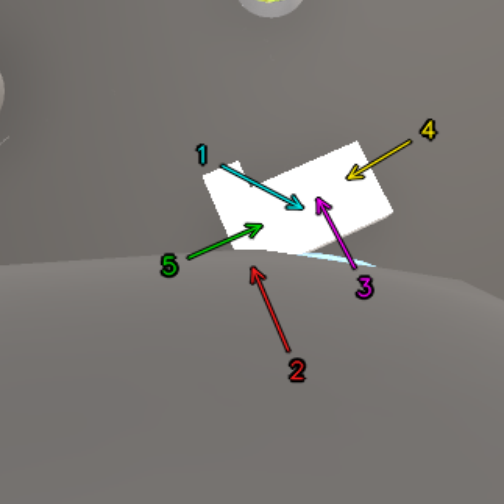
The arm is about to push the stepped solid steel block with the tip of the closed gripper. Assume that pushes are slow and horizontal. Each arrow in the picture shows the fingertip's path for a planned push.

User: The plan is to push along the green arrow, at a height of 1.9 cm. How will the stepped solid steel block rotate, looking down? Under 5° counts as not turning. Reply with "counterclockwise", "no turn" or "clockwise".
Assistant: no turn

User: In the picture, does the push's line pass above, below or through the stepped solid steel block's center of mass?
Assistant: Through it

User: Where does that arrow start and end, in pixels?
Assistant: From [188, 257] to [260, 225]
